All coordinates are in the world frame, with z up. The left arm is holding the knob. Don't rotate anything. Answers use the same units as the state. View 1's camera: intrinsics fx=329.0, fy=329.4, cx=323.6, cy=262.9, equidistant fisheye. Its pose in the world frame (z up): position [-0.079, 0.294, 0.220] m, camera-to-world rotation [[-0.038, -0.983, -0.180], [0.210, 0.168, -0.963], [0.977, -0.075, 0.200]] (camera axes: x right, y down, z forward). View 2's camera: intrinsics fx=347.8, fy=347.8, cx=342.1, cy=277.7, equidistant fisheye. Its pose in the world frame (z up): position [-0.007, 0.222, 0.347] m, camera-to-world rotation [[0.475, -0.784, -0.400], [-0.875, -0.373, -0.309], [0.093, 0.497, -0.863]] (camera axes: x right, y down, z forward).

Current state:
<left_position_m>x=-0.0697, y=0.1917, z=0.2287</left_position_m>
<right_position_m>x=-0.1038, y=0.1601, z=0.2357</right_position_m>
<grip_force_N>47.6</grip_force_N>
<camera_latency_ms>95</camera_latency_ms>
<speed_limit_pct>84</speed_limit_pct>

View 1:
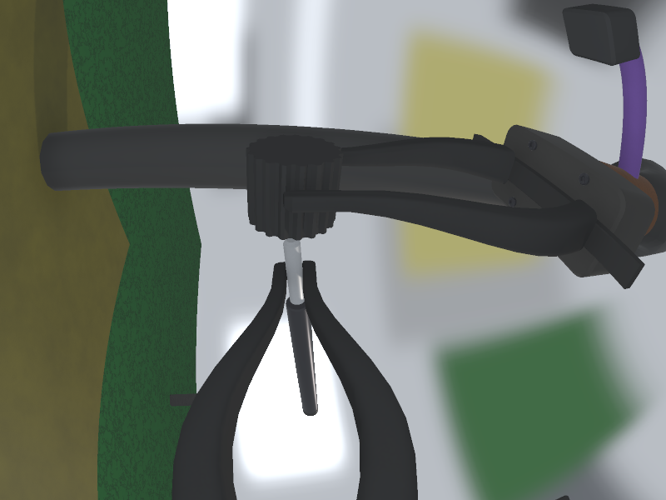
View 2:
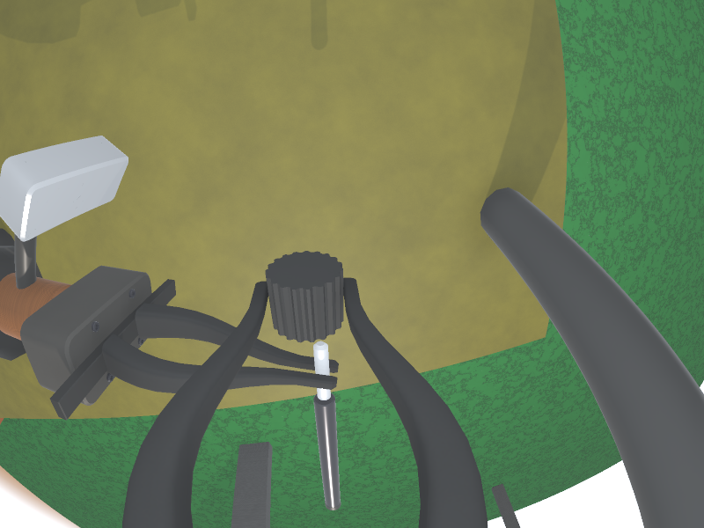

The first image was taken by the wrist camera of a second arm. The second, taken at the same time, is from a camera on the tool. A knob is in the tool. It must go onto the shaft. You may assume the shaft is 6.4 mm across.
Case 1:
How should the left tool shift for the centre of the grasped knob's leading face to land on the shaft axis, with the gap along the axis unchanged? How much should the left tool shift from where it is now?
x=0.0021, y=-0.0039, z=-0.0006
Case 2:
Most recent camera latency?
95 ms
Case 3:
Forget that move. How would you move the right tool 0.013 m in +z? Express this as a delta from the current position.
x=0.0000, y=0.0000, z=0.0130
